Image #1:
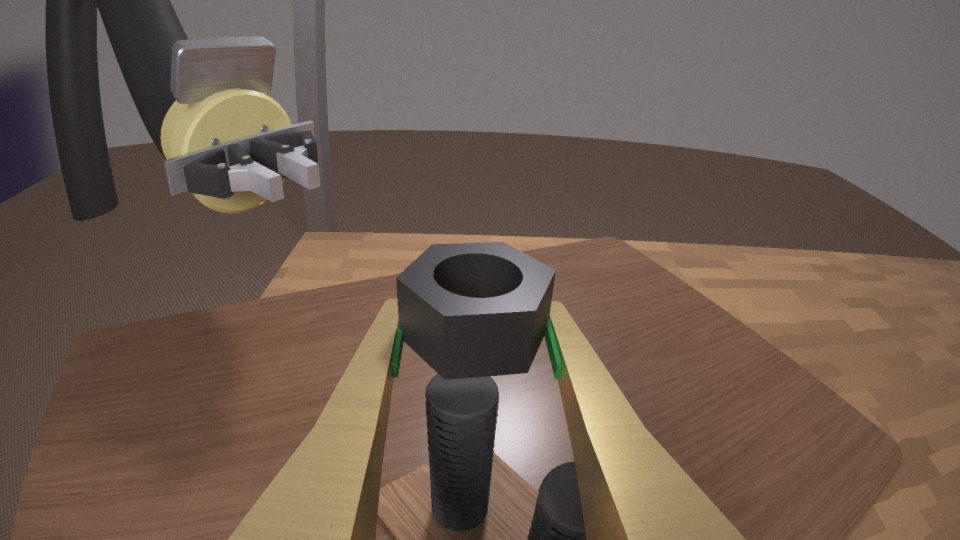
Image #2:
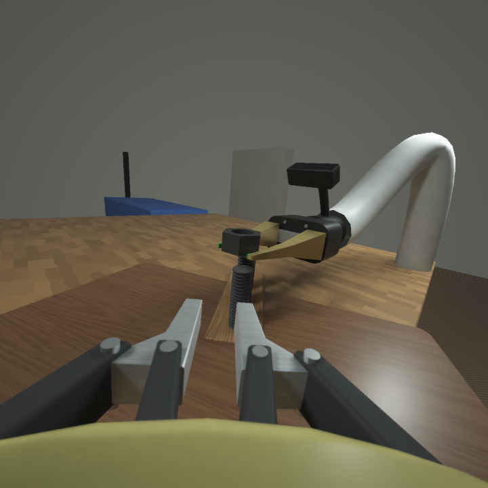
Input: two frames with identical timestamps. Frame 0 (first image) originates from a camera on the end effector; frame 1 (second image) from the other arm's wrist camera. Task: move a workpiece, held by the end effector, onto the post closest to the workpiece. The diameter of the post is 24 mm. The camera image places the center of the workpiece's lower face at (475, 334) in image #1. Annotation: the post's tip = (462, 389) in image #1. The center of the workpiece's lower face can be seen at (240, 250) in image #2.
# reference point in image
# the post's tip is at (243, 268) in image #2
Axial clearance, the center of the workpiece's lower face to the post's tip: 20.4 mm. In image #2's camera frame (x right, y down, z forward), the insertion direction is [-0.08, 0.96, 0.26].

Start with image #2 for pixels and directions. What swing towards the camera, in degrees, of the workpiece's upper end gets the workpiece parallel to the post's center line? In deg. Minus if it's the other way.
0
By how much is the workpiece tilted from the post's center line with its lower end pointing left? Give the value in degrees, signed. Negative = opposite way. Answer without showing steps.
0
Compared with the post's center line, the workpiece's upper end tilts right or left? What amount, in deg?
0 deg
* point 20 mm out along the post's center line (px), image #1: (463, 339)
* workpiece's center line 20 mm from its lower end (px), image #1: (478, 275)
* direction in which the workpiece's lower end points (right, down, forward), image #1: [-0.04, 0.88, 0.48]
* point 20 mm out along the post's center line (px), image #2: (244, 251)
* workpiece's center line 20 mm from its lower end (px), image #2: (242, 232)
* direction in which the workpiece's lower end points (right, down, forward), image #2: [-0.08, 0.96, 0.26]
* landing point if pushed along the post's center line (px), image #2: (239, 267)
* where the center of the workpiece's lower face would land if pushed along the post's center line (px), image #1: (473, 384)
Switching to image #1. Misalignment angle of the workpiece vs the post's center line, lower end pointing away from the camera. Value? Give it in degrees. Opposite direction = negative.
0
